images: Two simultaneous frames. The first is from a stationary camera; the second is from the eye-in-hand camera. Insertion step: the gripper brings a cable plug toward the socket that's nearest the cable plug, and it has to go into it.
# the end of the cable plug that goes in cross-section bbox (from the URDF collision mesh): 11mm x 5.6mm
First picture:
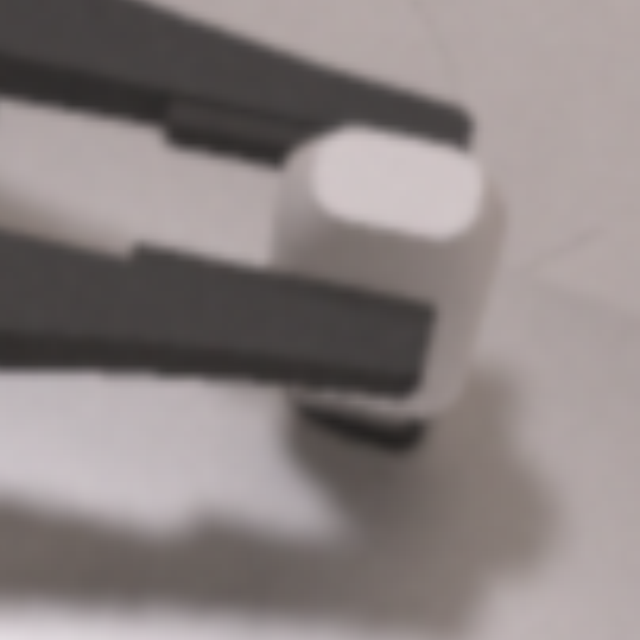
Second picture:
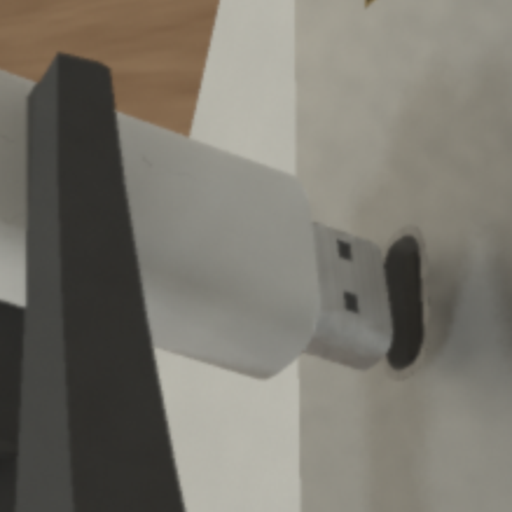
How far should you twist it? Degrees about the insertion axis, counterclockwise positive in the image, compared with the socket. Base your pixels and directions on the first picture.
-11
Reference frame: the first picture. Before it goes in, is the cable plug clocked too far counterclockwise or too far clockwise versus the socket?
counterclockwise
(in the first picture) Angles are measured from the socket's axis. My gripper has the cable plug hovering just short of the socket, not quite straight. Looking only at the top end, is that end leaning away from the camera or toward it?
Toward the camera.
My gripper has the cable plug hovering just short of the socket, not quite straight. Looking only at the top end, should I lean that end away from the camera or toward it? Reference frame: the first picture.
Away from the camera.
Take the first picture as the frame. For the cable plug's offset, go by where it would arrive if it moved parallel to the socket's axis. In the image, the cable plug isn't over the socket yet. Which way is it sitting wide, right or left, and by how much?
Left, 1 mm
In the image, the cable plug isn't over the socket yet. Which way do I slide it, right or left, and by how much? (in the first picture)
Right, 1 mm
